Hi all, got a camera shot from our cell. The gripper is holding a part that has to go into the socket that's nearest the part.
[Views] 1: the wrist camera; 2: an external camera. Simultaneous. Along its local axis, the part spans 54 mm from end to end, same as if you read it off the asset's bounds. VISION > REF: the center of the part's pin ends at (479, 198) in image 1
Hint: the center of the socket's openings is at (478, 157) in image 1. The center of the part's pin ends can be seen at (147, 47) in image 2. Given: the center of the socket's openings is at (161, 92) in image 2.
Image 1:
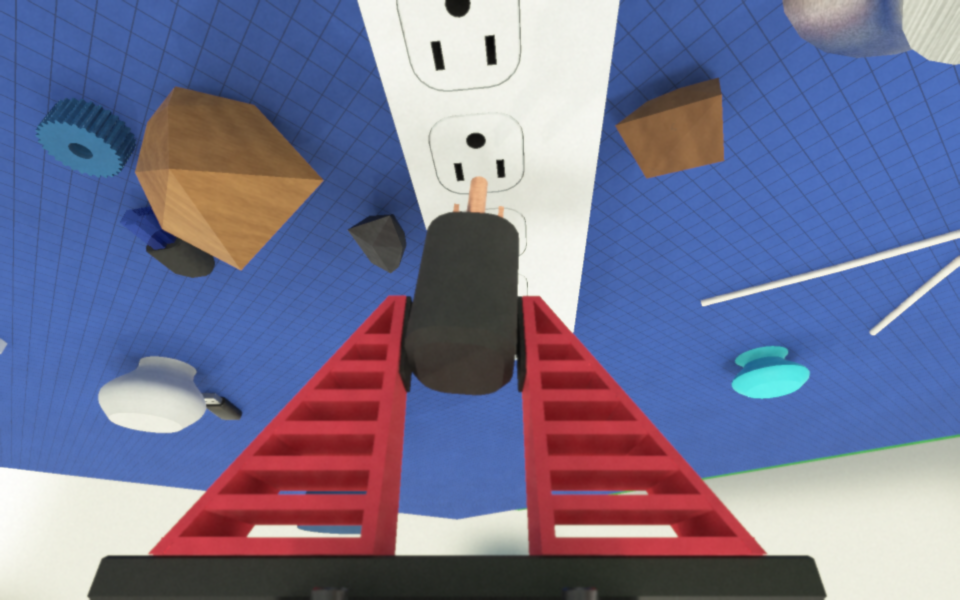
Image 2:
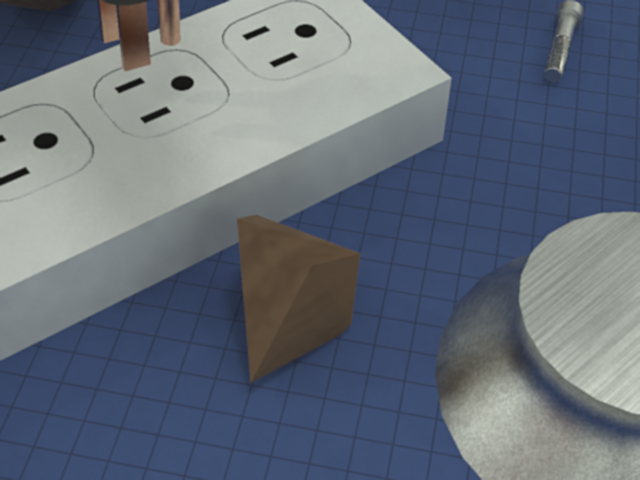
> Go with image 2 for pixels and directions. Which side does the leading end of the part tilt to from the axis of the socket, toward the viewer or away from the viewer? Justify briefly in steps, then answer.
If it were straight, the part would be seen about 51° from end-on
It's seen about 57° from end-on
Its tail end leans 57 - 51 = 6° away from the viewer, so its leading end points toward the viewer
Answer: Toward
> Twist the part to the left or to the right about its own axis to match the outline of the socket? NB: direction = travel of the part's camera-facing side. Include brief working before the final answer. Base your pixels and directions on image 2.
Across its leading end, its midline runs from (113, 56) to (179, 39)
Matched to the socket, that would run from (115, 58) to (178, 37)
So it's rolled about 6° to the left
Answer: Right
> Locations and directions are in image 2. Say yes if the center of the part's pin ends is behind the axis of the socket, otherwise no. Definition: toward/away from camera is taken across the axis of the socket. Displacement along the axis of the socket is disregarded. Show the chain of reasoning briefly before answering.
Image 2: leading end at (147, 47), socket at (161, 92)
Image 1: leading end at (479, 198), socket at (478, 157)
Let g be the gap along the axis, d the offset away from image 2's camera, and s the offset to the right in image 2
s ≈ -2.0 mm
In image 2 it looks 10.4 mm out along the axis: 0.75 g + 0.66 d = 10.4
In image 1 it looks 0.3 mm across the axis (right is positive): -0.95 d + 0.32 s = 0.3
Solving: g = 14.7 mm, d = -1.0 mm
Answer: No
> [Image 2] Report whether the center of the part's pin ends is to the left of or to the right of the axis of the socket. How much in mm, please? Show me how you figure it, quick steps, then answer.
Leading end at (147, 47), socket at (161, 92)
Gap along the axis ≈ 14.7 mm
Pushed straight in, it lands at (153, 95)
Its miss has a component of 8.4 px to the left
Scale that way ≈ 4.18 px/mm
Offset = 8.4 / 4.18 = 2.0 mm
Answer: Left, 2.0 mm
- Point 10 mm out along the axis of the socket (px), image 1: (478, 181)
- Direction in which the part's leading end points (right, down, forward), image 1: [0.08, -0.80, 0.60]
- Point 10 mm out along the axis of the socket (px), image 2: (157, 59)
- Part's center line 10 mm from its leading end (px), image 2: (144, 10)
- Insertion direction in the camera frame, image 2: [-0.02, 0.66, 0.76]
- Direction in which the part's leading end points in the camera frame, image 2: [-0.04, 0.73, 0.69]
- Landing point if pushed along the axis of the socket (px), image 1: (479, 163)
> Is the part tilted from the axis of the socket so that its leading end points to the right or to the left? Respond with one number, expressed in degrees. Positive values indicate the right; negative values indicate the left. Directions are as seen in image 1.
4
